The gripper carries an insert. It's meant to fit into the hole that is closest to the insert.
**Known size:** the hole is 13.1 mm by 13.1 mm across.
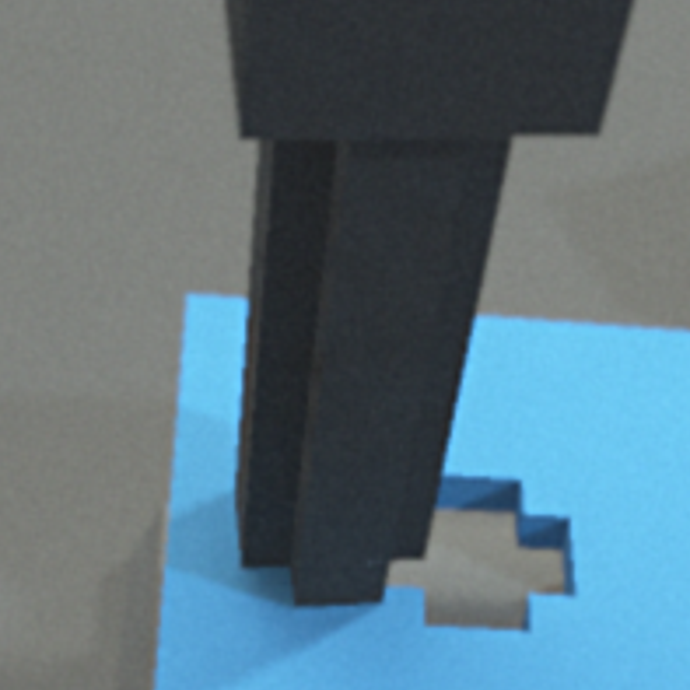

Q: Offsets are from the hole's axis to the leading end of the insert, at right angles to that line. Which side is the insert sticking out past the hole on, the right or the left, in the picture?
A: left

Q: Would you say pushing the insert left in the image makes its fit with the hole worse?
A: Yes

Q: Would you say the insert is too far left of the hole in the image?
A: Yes

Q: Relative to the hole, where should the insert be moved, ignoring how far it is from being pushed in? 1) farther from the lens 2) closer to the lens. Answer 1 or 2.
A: 1

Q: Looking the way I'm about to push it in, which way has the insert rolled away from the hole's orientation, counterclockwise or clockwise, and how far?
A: Counterclockwise, 7°.

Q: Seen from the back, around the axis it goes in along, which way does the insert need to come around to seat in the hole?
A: Clockwise

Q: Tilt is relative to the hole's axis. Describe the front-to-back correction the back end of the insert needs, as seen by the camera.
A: Leaning away from the camera
